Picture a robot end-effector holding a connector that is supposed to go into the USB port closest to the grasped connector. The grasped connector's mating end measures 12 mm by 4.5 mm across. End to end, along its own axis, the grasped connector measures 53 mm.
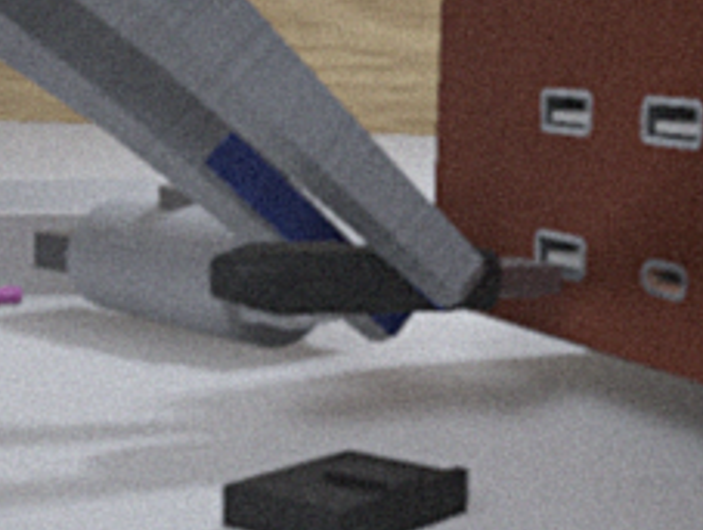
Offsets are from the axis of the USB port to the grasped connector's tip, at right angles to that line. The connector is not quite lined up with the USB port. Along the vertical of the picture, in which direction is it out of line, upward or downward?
Downward
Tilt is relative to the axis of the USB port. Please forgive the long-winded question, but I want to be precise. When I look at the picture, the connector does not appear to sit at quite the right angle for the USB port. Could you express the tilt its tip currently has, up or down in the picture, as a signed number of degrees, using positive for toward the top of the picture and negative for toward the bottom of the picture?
-2°
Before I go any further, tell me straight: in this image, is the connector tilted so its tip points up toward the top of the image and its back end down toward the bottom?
No
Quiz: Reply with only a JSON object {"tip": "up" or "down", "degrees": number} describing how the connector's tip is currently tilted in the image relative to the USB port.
{"tip": "down", "degrees": 2}
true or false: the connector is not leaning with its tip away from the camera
false
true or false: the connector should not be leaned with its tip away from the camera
true
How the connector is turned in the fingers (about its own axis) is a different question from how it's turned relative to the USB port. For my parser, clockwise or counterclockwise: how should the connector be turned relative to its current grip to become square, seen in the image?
counterclockwise
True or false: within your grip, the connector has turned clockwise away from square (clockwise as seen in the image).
True
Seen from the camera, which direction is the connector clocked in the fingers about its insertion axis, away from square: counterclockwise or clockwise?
clockwise
